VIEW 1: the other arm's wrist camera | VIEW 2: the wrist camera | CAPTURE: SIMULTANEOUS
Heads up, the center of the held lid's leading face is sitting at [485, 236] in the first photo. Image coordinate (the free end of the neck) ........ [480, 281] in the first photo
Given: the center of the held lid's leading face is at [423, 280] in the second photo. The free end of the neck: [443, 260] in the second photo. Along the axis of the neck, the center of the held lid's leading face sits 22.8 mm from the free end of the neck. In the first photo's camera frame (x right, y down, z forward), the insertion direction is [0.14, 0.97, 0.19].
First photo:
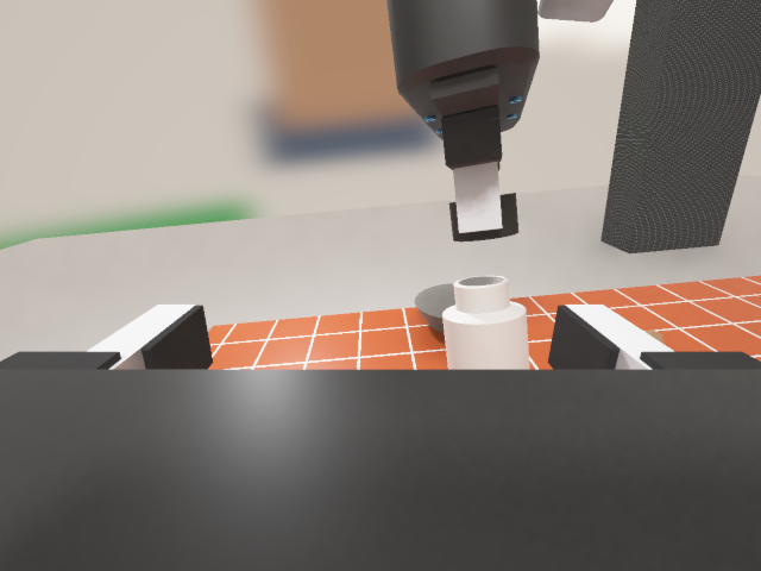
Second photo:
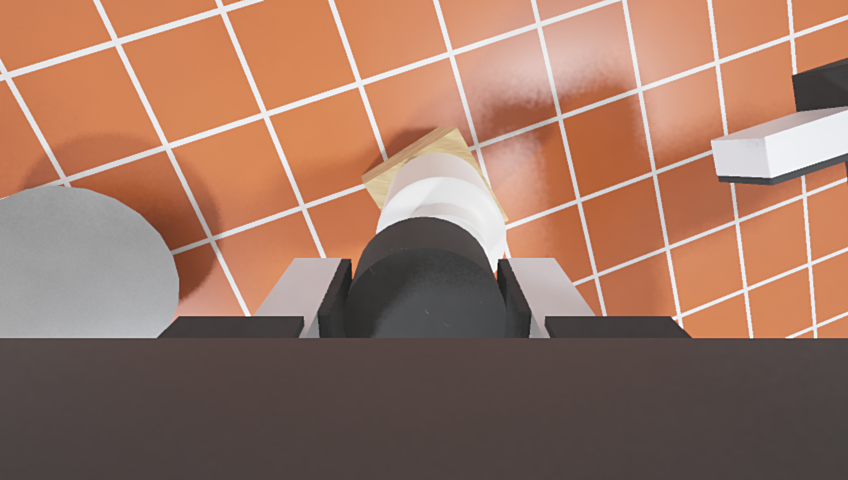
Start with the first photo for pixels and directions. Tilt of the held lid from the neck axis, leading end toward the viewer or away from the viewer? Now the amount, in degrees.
1 degree away

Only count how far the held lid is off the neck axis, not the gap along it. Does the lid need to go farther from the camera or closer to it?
Closer to the camera, by 5.6 mm.

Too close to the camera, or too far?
Too far.

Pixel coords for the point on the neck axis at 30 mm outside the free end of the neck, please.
[475, 224]

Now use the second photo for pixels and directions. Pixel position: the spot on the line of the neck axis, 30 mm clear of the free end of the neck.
[448, 309]

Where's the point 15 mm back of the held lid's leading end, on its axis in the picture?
[424, 311]

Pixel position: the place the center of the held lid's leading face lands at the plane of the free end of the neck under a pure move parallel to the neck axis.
[423, 247]

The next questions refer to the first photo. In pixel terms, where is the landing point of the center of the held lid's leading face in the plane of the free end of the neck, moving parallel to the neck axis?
[488, 278]

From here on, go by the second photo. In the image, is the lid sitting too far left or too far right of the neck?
Left

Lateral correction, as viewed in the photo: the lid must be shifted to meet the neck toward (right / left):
Right
